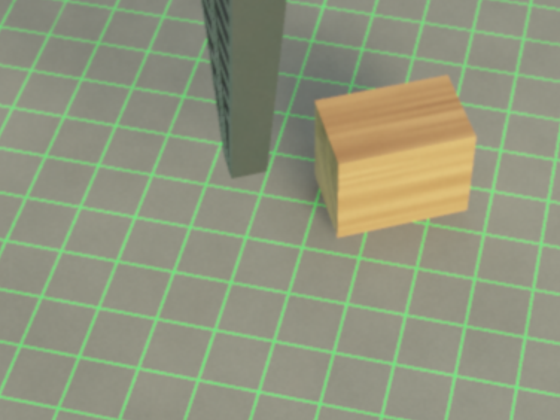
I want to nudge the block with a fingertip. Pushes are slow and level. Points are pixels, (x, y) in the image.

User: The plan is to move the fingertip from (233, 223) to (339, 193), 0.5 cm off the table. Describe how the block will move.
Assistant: It slides along with almost no turn.

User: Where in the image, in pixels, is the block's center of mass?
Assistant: (392, 156)

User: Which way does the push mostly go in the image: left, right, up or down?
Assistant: right
